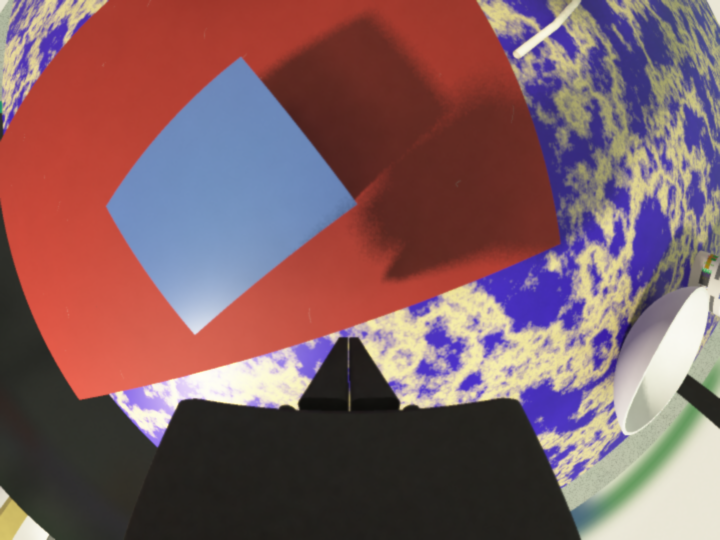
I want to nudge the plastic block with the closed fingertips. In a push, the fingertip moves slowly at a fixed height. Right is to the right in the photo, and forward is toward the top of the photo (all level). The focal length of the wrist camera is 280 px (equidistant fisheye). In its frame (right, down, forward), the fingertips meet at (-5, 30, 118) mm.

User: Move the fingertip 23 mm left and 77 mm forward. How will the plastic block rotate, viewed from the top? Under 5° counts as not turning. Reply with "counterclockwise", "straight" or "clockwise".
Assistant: counterclockwise

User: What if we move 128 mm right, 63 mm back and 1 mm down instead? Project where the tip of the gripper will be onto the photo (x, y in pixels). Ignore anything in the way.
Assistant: (547, 406)
